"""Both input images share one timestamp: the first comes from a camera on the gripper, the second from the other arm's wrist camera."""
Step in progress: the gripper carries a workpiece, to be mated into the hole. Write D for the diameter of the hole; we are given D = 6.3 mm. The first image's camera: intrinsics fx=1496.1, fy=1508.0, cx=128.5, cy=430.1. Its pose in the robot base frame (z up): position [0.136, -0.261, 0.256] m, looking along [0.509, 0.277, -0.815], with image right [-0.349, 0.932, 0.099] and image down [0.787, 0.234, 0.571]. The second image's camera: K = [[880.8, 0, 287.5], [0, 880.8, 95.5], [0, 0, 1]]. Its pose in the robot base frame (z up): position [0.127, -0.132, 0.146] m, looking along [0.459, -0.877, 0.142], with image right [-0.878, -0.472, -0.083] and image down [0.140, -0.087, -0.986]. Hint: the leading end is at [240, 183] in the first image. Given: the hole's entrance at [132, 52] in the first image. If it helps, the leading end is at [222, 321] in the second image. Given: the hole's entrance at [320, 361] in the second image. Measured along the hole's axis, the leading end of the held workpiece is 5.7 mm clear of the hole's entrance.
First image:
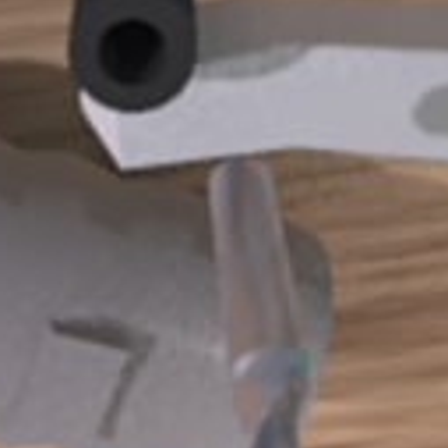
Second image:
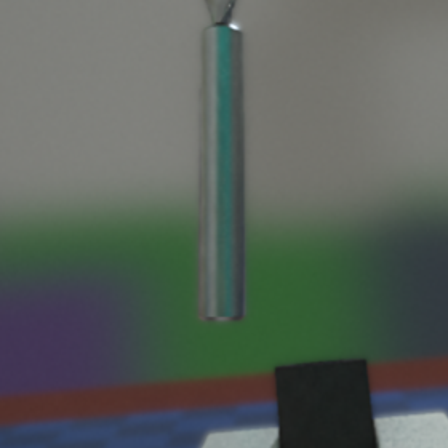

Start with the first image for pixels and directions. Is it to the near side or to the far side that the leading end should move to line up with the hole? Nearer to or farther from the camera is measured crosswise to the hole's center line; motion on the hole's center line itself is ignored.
near side
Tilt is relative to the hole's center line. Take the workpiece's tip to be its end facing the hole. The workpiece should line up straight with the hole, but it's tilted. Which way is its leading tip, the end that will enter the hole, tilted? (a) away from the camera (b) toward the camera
a
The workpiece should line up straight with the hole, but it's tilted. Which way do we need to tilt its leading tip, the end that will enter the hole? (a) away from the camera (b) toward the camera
b
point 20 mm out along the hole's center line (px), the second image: [305, 200]
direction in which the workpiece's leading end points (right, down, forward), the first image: [0.00, -0.53, 0.85]
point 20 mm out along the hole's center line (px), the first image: [129, 153]
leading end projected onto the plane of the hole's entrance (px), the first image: [237, 155]
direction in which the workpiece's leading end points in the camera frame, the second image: [0.02, 0.97, -0.24]
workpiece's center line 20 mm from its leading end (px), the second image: [221, 150]
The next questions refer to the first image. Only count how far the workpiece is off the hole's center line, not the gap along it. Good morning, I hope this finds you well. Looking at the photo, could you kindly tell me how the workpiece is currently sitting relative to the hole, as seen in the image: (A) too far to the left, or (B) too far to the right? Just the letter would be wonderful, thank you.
B
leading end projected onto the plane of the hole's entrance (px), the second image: [225, 373]
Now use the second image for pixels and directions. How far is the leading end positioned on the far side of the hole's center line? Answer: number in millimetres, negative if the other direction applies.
-8.1
